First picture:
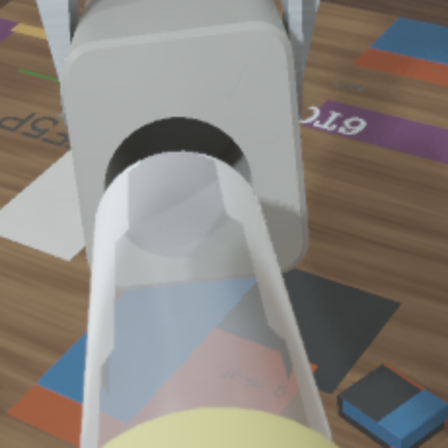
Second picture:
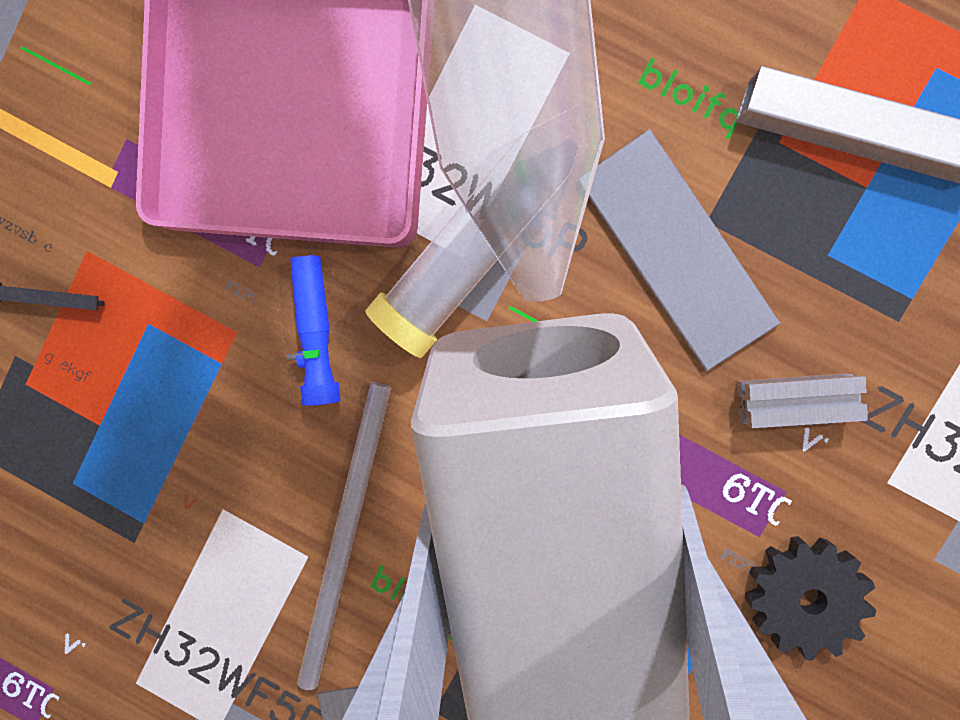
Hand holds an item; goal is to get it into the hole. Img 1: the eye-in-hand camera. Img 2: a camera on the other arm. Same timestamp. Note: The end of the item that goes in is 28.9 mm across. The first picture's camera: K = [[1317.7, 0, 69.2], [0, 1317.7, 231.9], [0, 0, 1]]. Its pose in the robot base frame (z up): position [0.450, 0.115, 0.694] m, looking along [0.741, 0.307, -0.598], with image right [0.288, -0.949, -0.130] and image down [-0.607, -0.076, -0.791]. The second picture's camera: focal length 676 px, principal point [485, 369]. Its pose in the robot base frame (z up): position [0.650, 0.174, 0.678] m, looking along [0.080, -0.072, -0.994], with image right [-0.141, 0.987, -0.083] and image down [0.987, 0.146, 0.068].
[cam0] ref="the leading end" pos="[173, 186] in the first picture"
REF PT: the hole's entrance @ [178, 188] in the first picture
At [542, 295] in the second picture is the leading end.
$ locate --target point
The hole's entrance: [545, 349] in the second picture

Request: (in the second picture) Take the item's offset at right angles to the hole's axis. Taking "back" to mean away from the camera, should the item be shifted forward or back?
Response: back
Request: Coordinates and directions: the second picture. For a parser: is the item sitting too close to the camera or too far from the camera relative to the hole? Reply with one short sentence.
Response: It is too close to the camera.
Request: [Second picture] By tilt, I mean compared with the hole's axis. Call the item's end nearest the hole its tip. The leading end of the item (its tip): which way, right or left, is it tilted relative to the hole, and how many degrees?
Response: Right, 2°
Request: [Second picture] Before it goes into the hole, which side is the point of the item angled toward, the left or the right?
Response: It's angled toward the right.
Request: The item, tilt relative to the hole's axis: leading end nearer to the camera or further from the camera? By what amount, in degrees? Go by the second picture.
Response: 0°
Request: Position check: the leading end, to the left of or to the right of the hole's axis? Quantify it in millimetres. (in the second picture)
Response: 0.5 mm right
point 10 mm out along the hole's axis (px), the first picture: [178, 205]
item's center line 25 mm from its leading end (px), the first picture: [178, 231]
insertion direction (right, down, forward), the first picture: [0.07, -0.34, 0.94]
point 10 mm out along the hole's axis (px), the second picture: [540, 301]
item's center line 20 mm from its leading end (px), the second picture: [526, 187]
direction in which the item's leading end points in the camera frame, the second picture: [0.17, 0.92, 0.35]
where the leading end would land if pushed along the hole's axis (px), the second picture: [548, 357]
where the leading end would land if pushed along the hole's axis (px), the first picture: [173, 167]
